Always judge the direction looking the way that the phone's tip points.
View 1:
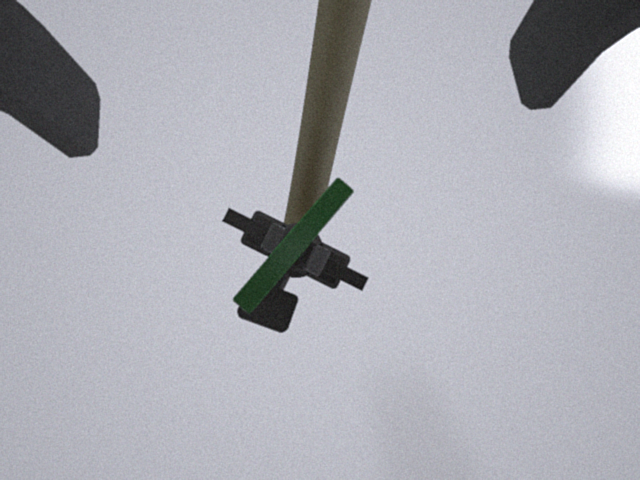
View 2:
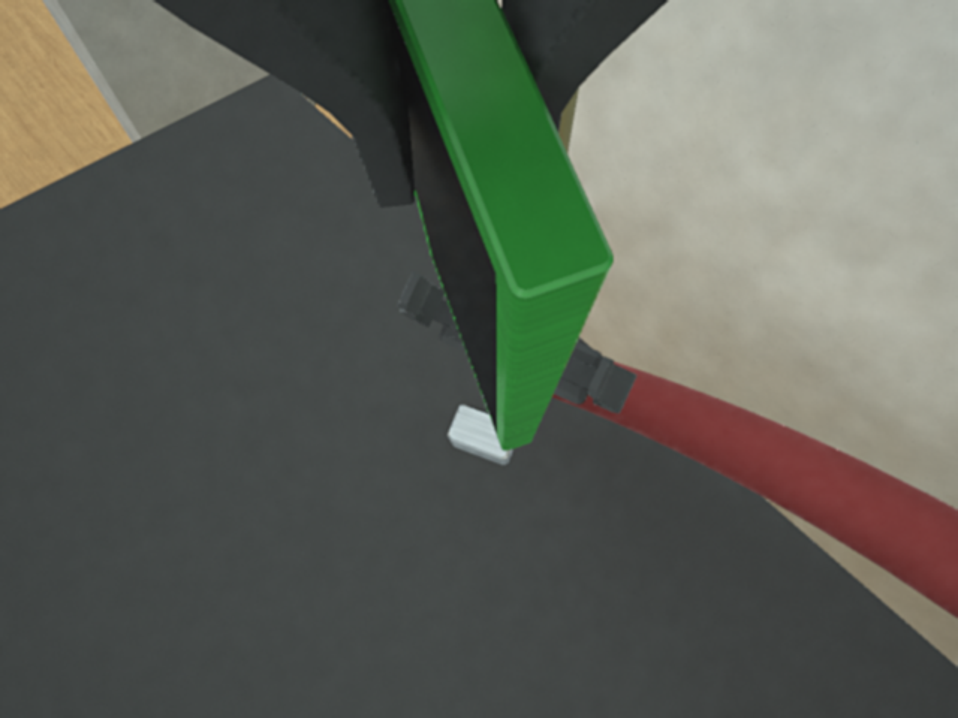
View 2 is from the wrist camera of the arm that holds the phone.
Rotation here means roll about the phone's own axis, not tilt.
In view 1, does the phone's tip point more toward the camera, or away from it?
toward
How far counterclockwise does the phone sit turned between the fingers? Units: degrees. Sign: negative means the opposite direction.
14
